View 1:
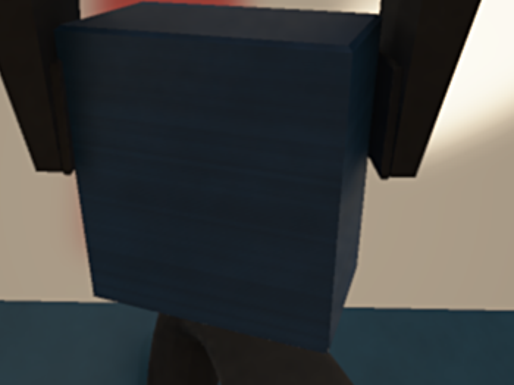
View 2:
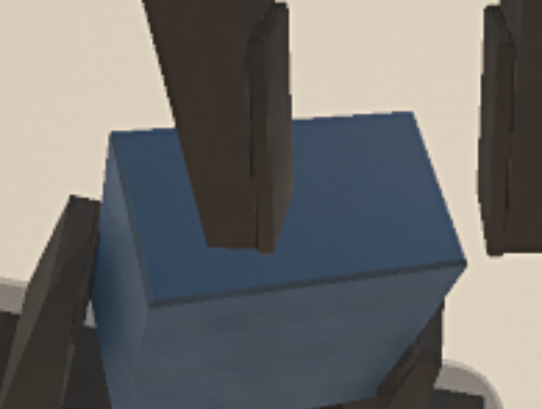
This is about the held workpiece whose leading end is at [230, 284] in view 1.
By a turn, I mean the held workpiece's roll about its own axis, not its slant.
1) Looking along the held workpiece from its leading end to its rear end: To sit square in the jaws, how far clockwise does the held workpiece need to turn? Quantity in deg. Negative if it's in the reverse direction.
20.1
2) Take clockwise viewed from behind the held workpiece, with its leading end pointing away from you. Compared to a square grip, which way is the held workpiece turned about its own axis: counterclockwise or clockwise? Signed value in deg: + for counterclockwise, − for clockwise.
-20.1
